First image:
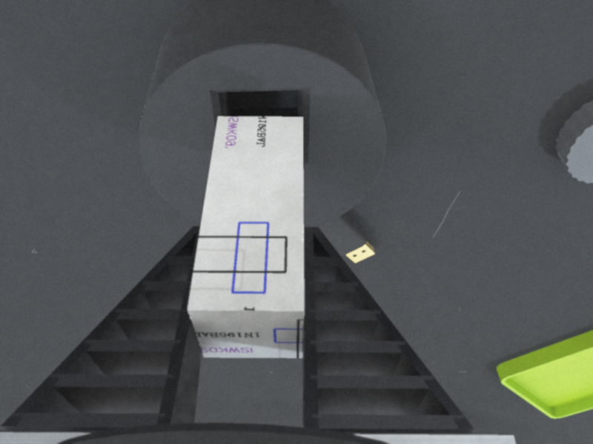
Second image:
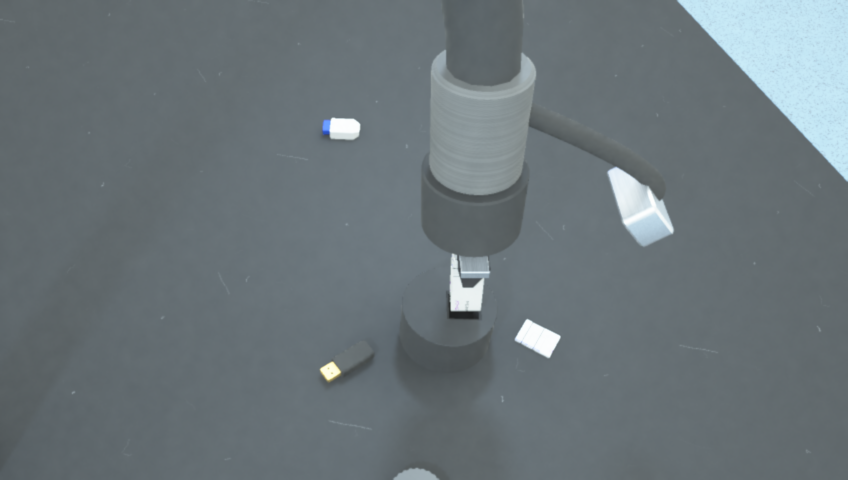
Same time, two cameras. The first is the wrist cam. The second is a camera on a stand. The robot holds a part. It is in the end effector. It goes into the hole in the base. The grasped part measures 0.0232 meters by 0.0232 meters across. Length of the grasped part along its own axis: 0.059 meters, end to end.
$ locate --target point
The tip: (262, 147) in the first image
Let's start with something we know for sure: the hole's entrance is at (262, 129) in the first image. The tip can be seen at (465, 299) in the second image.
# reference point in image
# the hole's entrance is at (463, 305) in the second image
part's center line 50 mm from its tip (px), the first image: (252, 298)
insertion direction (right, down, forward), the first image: [-0.05, -0.74, 0.67]
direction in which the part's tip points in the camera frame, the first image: [0.00, -0.78, 0.62]
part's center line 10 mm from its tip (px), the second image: (465, 291)
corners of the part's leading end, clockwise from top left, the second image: (450, 287), (478, 287), (480, 310), (451, 310)
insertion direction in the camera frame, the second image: [-0.08, 0.65, 0.76]
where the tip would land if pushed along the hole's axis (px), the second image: (463, 305)
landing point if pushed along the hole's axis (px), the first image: (262, 129)
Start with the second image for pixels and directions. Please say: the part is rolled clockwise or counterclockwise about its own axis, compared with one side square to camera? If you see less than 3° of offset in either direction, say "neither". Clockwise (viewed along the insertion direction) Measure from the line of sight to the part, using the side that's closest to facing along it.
counterclockwise
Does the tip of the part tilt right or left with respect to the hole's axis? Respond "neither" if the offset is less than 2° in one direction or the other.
right
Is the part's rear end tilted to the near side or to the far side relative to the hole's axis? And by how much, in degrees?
far side, 2.2°
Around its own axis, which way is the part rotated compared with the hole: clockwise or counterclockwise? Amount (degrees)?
0.0°
